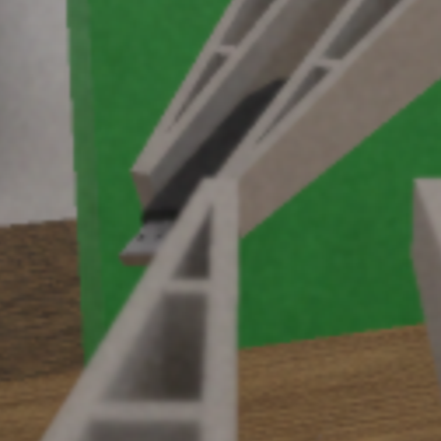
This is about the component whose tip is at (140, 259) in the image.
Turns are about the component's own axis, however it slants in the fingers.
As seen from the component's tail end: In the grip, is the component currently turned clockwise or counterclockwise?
Clockwise

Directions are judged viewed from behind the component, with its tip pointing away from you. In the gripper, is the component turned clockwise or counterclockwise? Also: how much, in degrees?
Clockwise, 17 deg

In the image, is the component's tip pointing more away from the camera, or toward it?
Toward

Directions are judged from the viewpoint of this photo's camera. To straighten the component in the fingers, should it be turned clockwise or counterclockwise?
Clockwise
